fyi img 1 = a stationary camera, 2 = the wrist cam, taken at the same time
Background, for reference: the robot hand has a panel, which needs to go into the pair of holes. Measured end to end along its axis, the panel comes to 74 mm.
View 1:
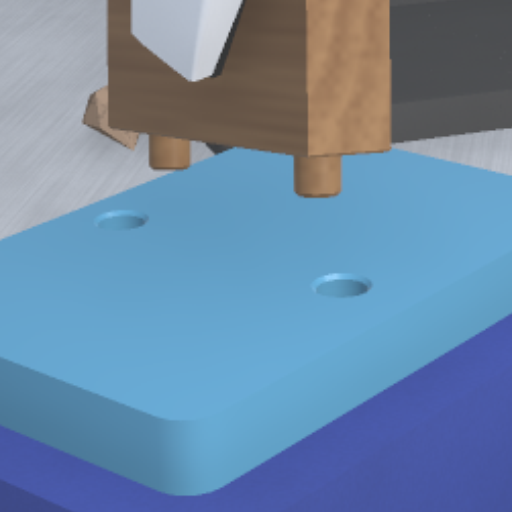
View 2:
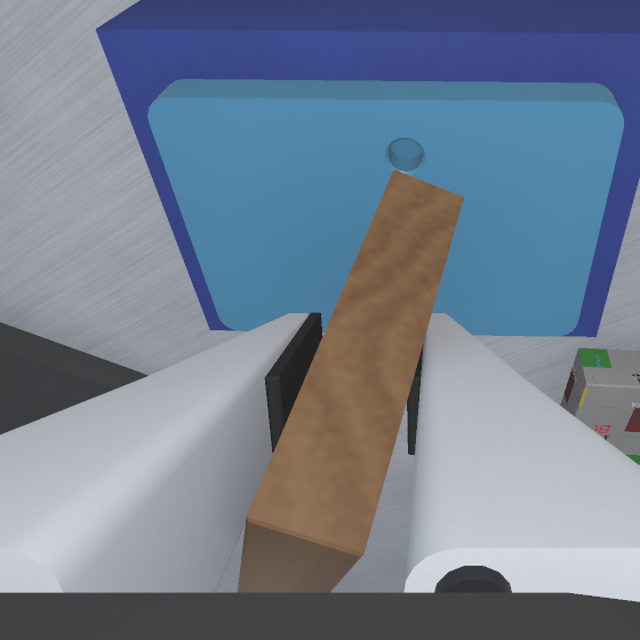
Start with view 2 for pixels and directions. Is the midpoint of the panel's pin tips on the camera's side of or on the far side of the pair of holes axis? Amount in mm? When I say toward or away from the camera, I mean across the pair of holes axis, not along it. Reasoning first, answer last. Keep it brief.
View 2: leading end at [396, 264], pair of holes at [408, 242]
View 1: leading end at [238, 181], pair of holes at [226, 251]
Let g be the gap along the axis, d the offset away from view 2's camera, and s the offset to the right in view 2
s ≈ -2.3 mm
In view 2 it looks 5.8 mm out along the axis: 0.58 g + 0.81 d + 0.01 s = 5.8
In view 1 it looks 10.9 mm out along the axis: 0.93 g + 0.28 d - 0.24 s = 10.9
Solving: g = 11.4 mm, d = -1.0 mm
Answer: 1.0 mm to the camera's side
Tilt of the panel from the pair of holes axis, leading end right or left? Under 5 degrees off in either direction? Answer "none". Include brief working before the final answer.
Leading end at [396, 264]
50 mm back along its center line: [330, 451]
If it were straight, that would be at [375, 437]
The difference has a component of 45.0 px left
At about 5.51 px/mm, that's 45.0 / 5.51 = 8.2 mm
Its tail end leans asin(8.2 / 50) = 9° that way, so its leading end points right
Answer: Right
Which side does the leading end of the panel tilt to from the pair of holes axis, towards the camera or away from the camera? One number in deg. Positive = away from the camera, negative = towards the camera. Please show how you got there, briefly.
Leading end at [396, 264]
50 mm back along its center line: [330, 451]
If it were straight, that would be at [375, 437]
The difference has a component of 25.1 px away from the camera
At about 3.14 px/mm, that's 25.1 / 3.14 = 8.0 mm
Its tail end leans asin(8.0 / 50) = 9° that way, so its leading end points towards the camera
Answer: -9
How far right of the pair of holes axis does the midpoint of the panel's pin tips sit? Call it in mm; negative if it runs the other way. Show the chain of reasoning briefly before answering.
Leading end at [396, 264], pair of holes at [408, 242]
Gap along the axis ≈ 11.5 mm
Pushed straight in, it lands at [400, 237]
Its miss has a component of 8.8 px left
Scale that way ≈ 3.88 px/mm
Offset = 8.8 / 3.88 = 2.3 mm
Answer: -2.3
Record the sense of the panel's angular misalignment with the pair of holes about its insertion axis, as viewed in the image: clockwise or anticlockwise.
clockwise
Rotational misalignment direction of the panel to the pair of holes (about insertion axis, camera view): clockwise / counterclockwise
clockwise
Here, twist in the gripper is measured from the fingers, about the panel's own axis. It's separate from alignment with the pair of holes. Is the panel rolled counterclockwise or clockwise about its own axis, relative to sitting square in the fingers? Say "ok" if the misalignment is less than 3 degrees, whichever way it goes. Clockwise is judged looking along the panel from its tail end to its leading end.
Clockwise
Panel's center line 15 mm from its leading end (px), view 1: [237, 87]
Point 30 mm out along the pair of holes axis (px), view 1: [219, 71]
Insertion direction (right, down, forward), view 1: [0.02, 0.97, 0.25]
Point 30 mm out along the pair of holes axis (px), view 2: [400, 321]
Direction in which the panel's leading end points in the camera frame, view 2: [0.21, -0.76, 0.62]
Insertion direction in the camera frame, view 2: [0.02, -0.68, 0.73]
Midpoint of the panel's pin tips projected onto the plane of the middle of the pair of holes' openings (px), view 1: [241, 248]
